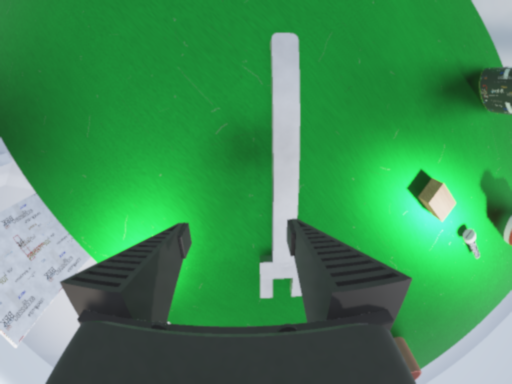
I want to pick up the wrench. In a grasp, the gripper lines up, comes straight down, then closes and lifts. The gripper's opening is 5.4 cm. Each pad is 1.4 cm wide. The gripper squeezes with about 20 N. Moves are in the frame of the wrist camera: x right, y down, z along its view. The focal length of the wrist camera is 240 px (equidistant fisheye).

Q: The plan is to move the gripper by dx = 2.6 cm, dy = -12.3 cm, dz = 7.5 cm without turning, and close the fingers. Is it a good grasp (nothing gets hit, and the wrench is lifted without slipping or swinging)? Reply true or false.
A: false
